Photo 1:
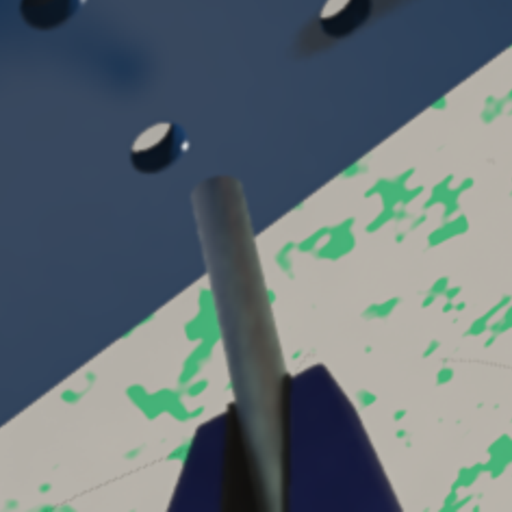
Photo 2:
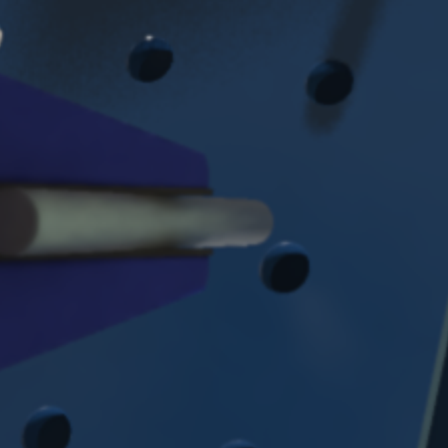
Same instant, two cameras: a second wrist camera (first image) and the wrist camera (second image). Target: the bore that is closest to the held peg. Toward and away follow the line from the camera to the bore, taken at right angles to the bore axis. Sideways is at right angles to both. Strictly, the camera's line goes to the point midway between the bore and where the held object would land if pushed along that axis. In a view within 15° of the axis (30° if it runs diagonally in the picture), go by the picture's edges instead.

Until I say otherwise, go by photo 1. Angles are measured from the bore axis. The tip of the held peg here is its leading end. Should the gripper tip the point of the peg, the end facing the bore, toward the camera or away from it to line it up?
Away from it

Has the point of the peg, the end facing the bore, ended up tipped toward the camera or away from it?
Toward the camera

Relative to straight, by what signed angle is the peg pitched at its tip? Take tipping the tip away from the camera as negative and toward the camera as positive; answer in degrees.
+2°

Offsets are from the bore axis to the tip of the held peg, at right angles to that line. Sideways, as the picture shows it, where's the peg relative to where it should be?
Too far right

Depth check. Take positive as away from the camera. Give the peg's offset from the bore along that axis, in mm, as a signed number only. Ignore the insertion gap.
-1.1

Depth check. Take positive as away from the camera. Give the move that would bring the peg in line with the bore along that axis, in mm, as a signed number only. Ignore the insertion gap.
+1.1

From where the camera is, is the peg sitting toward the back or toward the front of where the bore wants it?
front

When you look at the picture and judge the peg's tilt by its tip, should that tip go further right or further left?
The tip should go further left.

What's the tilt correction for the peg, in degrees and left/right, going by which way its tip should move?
18° left
